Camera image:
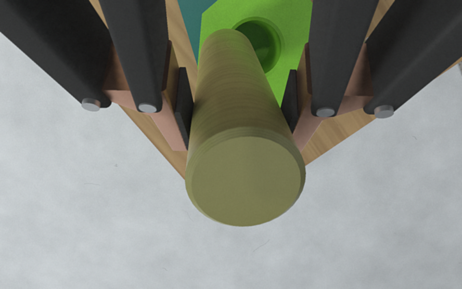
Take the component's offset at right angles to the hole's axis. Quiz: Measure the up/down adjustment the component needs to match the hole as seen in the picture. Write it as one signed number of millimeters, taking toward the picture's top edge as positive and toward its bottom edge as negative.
+3.1 mm
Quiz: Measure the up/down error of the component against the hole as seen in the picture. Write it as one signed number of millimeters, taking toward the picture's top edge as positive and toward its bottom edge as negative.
-3.1 mm
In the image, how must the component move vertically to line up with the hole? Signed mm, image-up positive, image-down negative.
+3.1 mm
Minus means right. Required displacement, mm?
-17.5 mm
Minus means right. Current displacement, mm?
17.5 mm
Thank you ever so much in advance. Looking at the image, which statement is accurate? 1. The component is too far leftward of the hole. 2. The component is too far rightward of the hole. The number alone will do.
1
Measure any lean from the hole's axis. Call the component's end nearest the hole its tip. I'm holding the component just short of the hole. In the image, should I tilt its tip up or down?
Down
